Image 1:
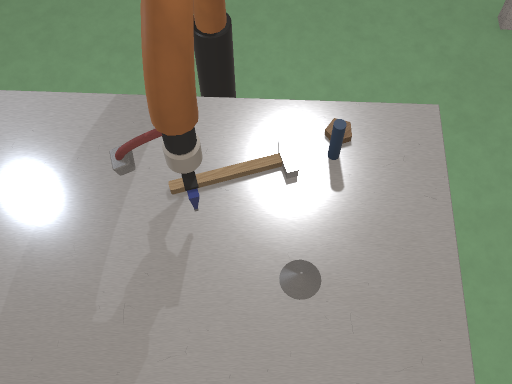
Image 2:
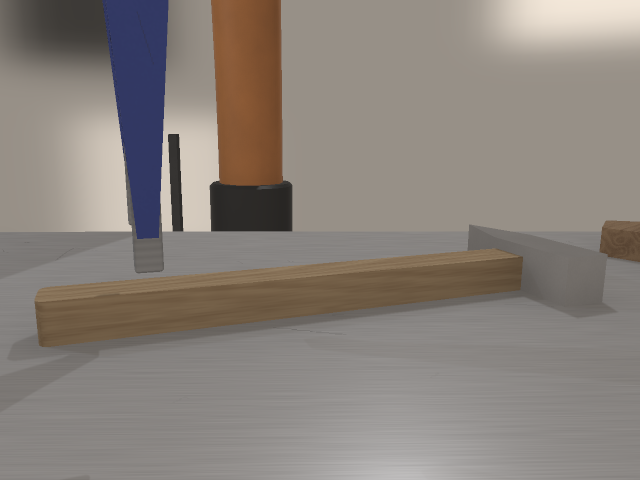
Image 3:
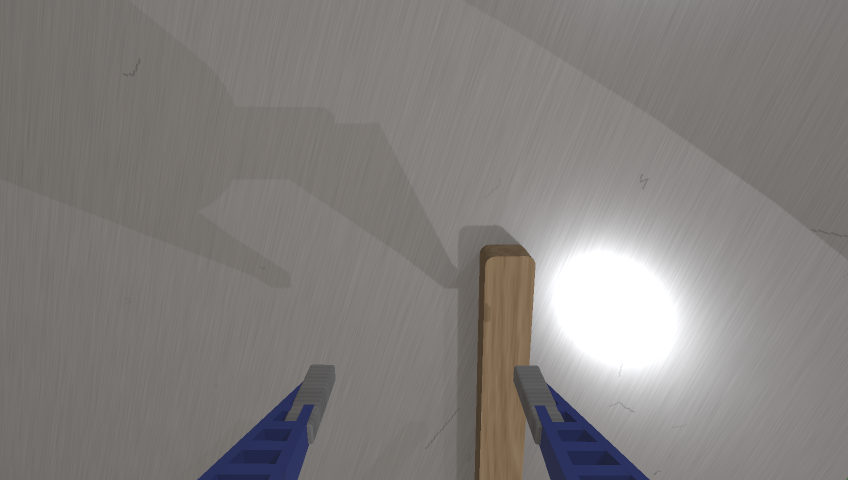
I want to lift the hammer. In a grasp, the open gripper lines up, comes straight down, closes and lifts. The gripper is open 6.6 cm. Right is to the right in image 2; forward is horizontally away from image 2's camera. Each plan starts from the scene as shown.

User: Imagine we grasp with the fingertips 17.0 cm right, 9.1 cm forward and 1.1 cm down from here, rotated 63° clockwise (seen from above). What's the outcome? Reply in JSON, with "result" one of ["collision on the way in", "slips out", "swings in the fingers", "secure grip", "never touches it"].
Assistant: {"result": "never touches it"}

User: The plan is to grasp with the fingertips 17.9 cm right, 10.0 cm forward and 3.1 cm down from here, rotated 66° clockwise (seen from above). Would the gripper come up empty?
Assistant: No.

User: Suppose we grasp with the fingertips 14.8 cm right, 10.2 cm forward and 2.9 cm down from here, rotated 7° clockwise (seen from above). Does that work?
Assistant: Yes.

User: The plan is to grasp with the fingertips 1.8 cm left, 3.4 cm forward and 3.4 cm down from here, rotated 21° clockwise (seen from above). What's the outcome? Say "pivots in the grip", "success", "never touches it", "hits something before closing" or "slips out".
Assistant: pivots in the grip

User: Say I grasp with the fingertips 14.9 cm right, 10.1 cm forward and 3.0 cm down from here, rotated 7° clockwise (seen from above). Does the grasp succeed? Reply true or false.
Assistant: true

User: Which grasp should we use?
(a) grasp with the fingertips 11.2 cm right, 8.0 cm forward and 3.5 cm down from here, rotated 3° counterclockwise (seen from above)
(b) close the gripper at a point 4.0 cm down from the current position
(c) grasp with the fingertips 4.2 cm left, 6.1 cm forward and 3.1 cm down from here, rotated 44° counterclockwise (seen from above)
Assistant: (a)
